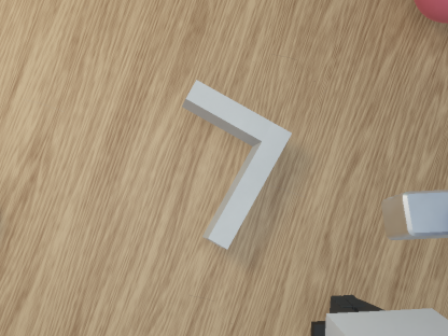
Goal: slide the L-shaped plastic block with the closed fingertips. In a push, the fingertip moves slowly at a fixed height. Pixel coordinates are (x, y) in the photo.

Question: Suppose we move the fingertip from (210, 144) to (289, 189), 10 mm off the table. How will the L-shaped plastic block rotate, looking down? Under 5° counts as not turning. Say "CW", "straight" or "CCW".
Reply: straight
